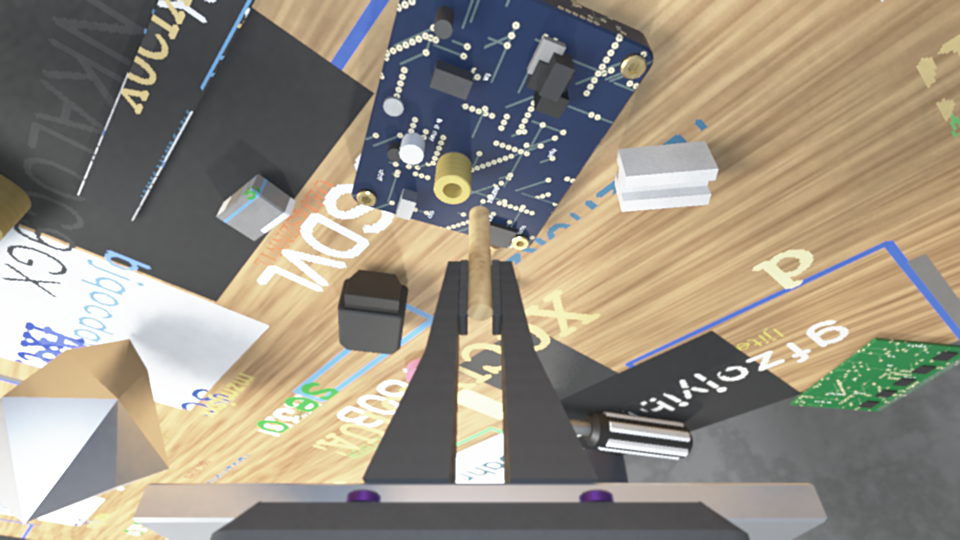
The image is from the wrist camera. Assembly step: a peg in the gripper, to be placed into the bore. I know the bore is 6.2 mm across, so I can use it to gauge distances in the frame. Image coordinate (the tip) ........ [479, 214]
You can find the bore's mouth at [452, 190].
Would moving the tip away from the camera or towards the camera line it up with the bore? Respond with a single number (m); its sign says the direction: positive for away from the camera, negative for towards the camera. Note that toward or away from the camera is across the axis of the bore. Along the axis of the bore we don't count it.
0.004

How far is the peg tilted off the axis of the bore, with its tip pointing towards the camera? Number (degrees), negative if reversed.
-6.4

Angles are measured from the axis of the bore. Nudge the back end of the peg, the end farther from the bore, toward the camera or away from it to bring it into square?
Away from it

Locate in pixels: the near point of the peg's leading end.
[480, 206]

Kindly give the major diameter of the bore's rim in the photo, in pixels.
20 px

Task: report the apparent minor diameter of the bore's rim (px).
15 px

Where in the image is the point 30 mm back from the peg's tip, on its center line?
[480, 288]

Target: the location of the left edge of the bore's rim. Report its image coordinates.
[442, 190]

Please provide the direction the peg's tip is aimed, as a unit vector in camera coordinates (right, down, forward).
[0.00, -0.68, 0.74]

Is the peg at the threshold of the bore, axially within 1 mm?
no

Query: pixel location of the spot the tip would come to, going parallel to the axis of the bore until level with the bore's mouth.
[480, 181]

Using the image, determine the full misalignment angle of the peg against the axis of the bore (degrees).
6.4 degrees
